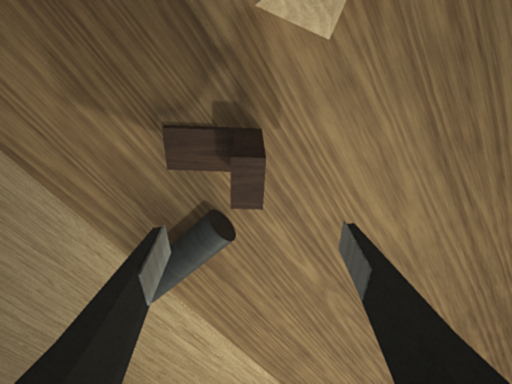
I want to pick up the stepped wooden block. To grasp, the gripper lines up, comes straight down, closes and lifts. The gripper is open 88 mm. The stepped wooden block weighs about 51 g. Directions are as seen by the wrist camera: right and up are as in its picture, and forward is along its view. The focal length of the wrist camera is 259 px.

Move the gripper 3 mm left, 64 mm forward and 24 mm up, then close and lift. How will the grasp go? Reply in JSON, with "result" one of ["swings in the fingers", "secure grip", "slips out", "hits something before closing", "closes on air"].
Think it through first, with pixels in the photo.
Open fingertips: (192, 192) and (308, 190)
Their height above the table: 51 mm
Way in: clear.
The fingers overlap it by 22 mm from their tips.
Width at the pads: 21 mm
Once gripped, the pads press on it head-on.
Weight: about 51 g
Center of mass: (234, 159), 19 mm horizontally from the middle of where it's gripped
The pads can hold that.
Answer: {"result": "secure grip"}
